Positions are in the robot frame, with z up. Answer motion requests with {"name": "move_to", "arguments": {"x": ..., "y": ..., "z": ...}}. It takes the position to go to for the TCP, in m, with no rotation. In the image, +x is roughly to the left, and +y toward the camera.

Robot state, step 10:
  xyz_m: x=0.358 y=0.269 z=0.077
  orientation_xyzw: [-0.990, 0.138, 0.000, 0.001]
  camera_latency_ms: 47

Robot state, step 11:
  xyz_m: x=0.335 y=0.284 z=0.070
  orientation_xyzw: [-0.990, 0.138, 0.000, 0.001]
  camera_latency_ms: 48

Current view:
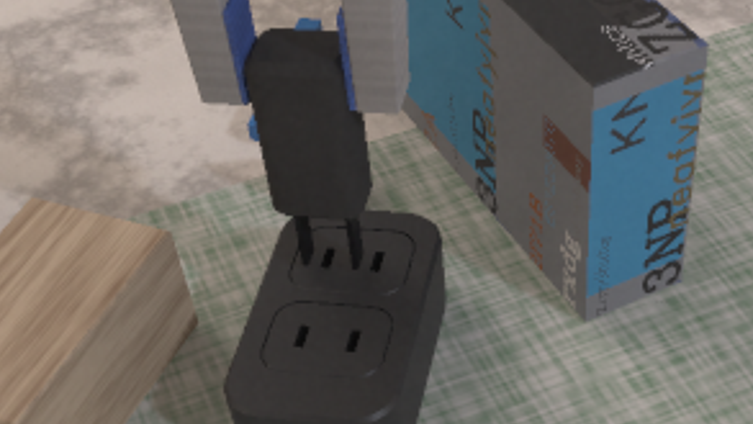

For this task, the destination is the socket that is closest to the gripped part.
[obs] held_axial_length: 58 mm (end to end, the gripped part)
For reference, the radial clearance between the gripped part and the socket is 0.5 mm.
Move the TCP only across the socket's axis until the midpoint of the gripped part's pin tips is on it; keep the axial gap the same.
{"name": "move_to", "arguments": {"x": 0.330, "y": 0.283, "z": 0.070}}
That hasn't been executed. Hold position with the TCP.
{"name": "move_to", "arguments": {"x": 0.335, "y": 0.284, "z": 0.070}}
